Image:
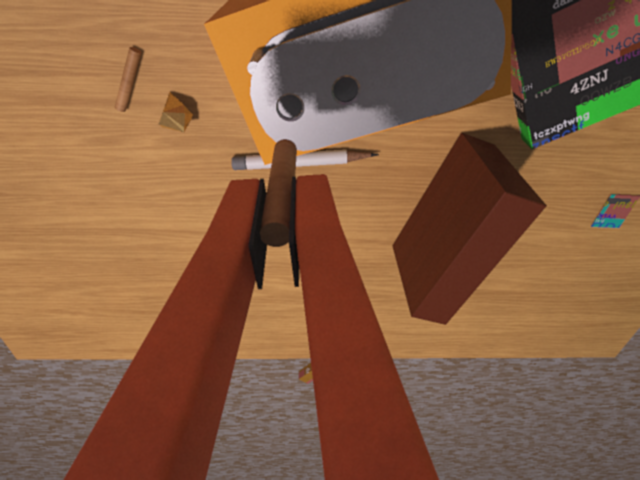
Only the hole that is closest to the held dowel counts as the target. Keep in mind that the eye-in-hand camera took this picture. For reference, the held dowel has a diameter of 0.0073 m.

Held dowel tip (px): (285, 149)
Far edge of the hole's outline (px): (289, 119)
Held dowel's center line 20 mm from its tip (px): (281, 182)
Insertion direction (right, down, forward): [-0.03, -0.62, 0.78]
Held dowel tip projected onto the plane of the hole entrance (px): (289, 105)
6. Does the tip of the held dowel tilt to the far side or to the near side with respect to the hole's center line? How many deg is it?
1 degree to the near side
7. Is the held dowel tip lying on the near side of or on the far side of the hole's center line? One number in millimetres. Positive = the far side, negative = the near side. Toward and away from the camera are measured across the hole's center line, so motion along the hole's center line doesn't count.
-0.9
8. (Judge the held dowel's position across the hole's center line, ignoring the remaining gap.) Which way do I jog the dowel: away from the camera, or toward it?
away
